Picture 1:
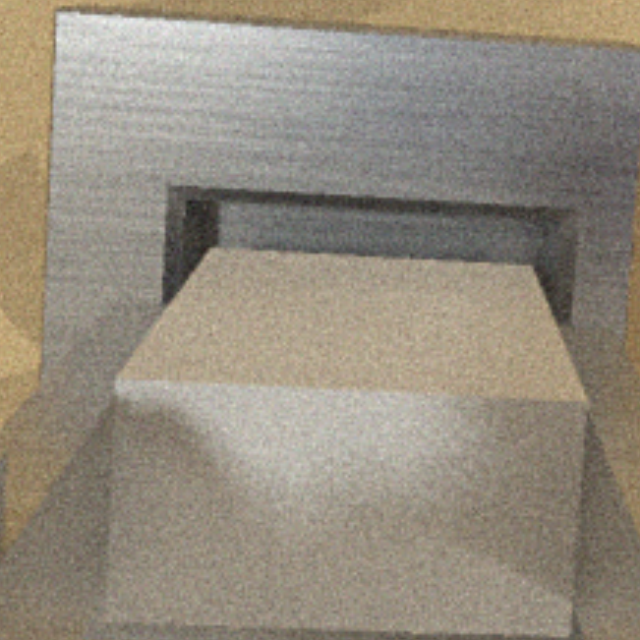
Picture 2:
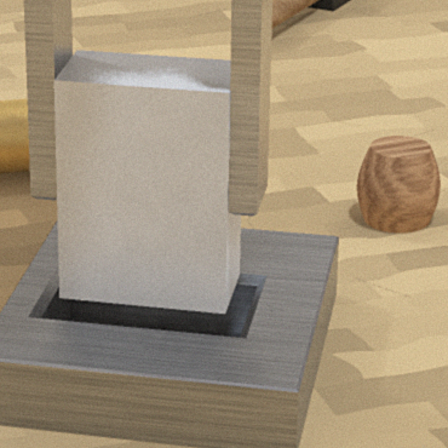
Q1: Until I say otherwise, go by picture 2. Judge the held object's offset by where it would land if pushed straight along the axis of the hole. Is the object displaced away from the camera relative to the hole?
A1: Yes
